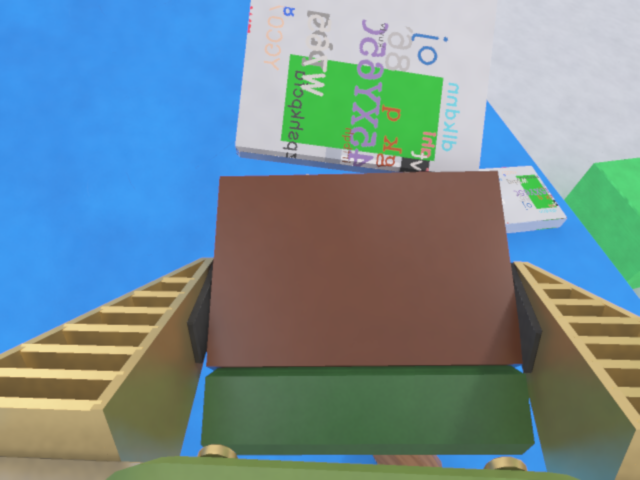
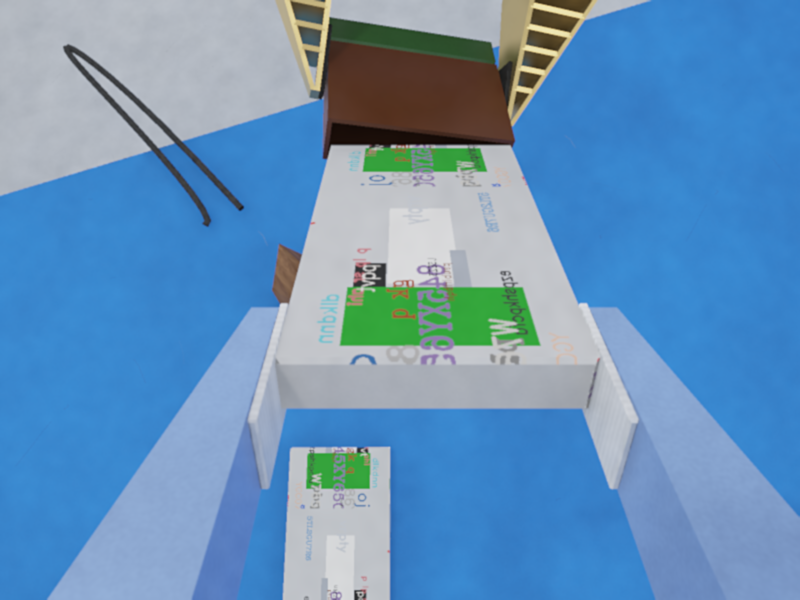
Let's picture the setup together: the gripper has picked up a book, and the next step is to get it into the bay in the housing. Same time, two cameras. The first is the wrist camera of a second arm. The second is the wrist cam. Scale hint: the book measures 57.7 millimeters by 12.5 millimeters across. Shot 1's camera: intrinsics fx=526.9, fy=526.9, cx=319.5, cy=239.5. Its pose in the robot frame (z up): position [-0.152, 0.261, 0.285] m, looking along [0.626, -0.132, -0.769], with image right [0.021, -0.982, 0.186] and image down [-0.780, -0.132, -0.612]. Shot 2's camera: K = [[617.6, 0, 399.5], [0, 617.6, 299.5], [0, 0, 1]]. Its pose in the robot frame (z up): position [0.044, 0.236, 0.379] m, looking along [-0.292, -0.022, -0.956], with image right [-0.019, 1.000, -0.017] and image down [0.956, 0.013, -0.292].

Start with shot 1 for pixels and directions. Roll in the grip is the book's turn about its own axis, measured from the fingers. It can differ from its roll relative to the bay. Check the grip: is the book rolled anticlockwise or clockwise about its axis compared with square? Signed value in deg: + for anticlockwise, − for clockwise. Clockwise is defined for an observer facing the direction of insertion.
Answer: 0.0
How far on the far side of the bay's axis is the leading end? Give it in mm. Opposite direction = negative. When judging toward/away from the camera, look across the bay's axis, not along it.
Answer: 0.3
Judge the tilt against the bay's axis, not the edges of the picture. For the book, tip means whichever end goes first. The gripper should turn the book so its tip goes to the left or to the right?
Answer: So the tip goes to the right.
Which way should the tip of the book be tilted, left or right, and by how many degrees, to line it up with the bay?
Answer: Right, 7.9 degrees
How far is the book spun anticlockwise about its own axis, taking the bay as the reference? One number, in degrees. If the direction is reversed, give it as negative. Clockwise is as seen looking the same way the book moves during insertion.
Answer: 10.7
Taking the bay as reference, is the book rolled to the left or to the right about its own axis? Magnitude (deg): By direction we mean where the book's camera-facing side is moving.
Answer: Right, 10.7°
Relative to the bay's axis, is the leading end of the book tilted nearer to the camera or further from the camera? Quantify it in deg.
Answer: Further, 20.1°
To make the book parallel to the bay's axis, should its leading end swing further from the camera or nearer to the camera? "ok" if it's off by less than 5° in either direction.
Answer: Nearer
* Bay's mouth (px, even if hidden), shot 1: (356, 190)
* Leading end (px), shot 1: (354, 169)
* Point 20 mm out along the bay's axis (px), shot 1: (354, 118)
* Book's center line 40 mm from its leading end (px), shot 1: (372, 5)
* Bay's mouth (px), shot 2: (418, 150)
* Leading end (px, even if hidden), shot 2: (420, 163)
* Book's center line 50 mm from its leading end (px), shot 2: (425, 234)
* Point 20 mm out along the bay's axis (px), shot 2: (423, 193)
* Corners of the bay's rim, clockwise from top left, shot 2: (331, 122), (509, 143), (496, 174), (327, 156)
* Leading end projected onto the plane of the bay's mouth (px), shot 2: (419, 150)
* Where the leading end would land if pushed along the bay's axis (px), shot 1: (355, 190)
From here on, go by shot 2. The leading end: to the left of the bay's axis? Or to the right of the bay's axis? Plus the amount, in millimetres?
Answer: Right, 0.1 mm
